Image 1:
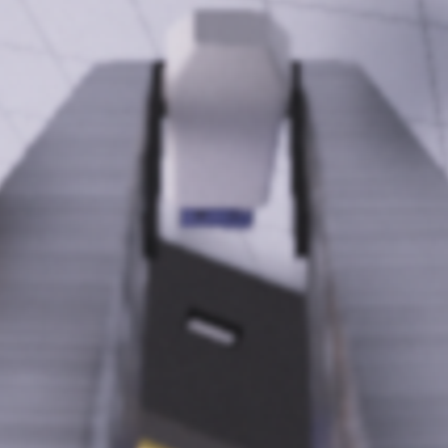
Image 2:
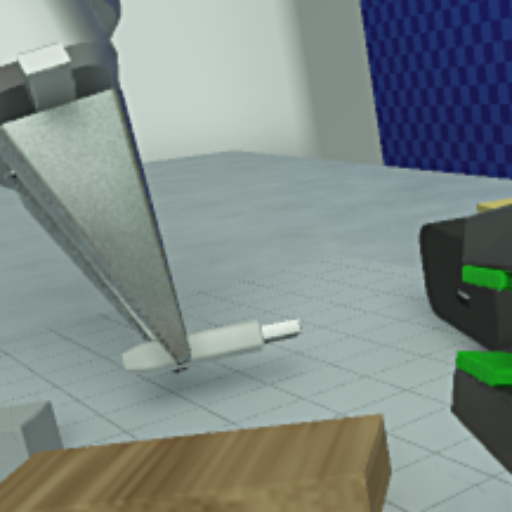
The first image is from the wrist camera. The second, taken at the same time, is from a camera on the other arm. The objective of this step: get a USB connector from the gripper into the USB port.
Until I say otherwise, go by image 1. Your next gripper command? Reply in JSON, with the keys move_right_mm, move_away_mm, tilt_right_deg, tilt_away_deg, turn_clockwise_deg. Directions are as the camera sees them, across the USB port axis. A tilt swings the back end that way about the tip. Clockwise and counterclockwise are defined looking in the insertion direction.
{"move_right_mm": 1.2, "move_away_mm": 1.3, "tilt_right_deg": 0, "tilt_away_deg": 0, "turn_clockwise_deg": 22}

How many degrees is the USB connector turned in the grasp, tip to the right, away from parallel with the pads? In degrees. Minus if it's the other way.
-2
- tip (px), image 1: [216, 216]
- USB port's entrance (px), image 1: [212, 326]
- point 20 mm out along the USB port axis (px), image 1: [216, 293]
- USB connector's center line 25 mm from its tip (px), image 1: [222, 141]
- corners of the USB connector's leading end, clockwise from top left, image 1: [178, 203], [253, 204], [253, 230], [178, 228]
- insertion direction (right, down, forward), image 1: [-0.04, 0.53, 0.85]
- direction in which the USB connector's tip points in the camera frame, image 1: [-0.04, 0.53, 0.85]
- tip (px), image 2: [298, 327]
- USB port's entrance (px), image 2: [462, 297]
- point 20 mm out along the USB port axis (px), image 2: [407, 309]
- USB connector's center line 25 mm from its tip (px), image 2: [218, 344]
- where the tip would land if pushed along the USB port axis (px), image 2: [462, 293]
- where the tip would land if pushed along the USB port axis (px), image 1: [206, 332]

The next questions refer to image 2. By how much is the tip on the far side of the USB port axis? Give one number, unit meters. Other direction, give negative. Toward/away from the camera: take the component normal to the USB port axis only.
-0.001

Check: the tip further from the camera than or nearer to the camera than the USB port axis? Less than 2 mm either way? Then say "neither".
neither

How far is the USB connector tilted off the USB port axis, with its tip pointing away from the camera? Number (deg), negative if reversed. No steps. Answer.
0
